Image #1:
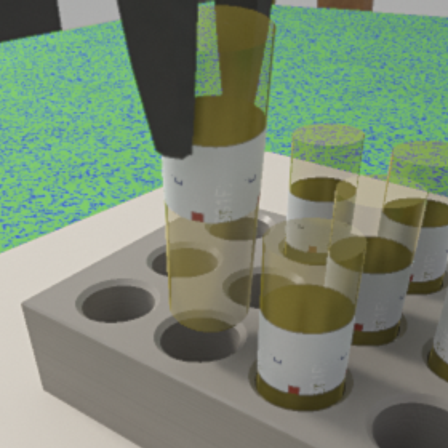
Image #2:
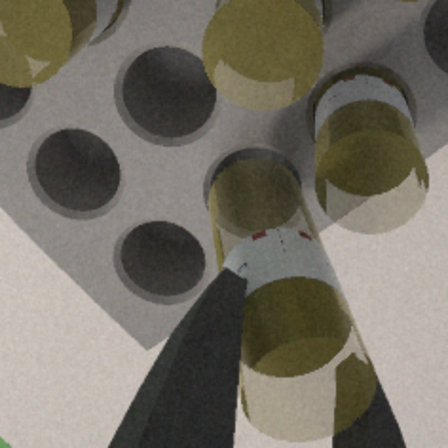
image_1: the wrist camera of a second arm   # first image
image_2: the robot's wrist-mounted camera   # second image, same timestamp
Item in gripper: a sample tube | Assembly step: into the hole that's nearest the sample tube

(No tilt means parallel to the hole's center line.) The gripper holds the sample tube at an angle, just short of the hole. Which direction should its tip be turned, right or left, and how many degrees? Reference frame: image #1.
Right, 1.9 degrees

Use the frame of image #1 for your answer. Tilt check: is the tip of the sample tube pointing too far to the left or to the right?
left

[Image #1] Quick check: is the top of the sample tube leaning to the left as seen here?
No.

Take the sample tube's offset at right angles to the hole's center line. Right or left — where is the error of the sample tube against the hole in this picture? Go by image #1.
Right

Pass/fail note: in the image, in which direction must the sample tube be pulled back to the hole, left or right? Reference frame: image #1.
Left

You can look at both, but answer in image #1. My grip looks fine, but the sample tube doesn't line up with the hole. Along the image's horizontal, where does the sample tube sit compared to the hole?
To the right of it.

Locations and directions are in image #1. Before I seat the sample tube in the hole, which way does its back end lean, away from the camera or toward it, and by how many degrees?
Toward the camera, by 11.3 degrees.

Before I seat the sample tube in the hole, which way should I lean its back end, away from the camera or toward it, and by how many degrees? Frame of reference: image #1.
Away from the camera, by 11.3 degrees.

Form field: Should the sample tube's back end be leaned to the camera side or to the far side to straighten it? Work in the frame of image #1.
The back end should be leaned 11.3° to the far side.
